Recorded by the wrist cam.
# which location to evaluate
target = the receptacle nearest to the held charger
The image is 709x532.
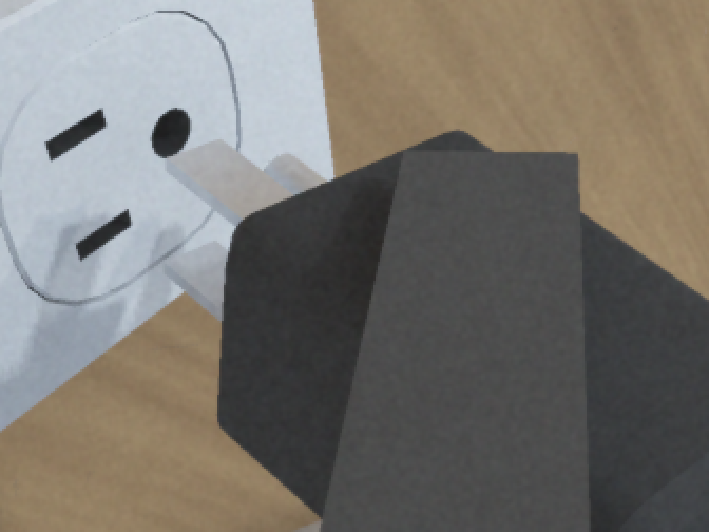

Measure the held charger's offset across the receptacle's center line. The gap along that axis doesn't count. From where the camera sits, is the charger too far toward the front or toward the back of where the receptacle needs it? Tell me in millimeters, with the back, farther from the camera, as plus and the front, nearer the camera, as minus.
+3.1 mm

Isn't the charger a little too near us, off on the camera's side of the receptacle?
No

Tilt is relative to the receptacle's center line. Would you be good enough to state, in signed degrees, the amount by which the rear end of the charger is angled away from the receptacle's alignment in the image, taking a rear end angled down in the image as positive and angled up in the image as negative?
+10°

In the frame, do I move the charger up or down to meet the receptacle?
down

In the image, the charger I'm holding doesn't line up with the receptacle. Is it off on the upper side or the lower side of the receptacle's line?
upper

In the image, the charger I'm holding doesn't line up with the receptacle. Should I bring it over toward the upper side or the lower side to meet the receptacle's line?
lower

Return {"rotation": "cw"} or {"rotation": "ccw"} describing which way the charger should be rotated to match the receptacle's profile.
{"rotation": "ccw"}

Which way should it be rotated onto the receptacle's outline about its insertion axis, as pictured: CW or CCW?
CCW

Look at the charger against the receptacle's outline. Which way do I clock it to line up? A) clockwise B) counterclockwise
B
